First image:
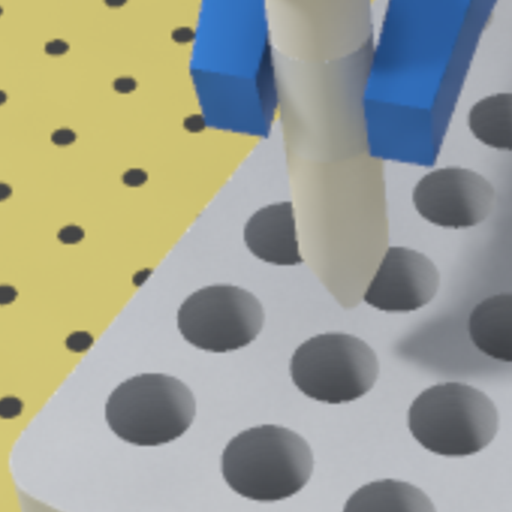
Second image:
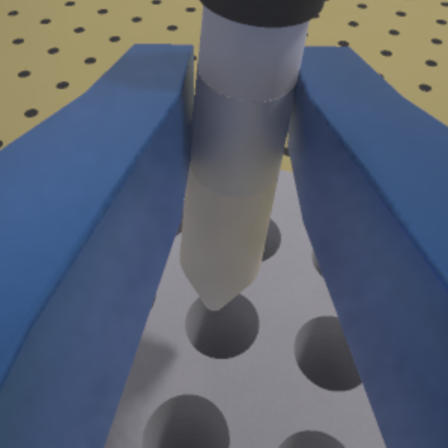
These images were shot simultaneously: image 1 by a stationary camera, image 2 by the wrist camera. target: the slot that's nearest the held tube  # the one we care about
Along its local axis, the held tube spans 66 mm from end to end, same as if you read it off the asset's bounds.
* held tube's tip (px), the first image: (349, 300)
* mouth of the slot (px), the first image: (334, 367)
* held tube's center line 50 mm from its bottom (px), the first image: (319, 18)
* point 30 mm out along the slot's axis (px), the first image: (334, 230)
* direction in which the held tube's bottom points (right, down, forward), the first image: [0.08, 0.63, 0.77]
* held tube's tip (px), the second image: (213, 301)
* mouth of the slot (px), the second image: (222, 322)
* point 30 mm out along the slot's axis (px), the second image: (222, 200)
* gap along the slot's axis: 11.2 mm
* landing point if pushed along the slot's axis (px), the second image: (214, 343)
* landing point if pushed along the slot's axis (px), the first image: (349, 349)
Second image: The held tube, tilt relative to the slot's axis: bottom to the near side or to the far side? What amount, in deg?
far side, 3 degrees
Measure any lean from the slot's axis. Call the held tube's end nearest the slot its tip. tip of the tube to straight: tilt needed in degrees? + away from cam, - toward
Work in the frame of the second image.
-3°
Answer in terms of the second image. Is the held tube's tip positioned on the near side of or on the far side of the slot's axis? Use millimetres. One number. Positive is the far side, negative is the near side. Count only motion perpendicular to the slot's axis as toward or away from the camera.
-3.9
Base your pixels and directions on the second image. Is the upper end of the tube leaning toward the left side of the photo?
No
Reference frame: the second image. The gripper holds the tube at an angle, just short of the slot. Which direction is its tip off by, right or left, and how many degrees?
Left, 5 degrees
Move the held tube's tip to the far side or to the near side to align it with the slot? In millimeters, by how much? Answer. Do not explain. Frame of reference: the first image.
near side, 3.5 mm
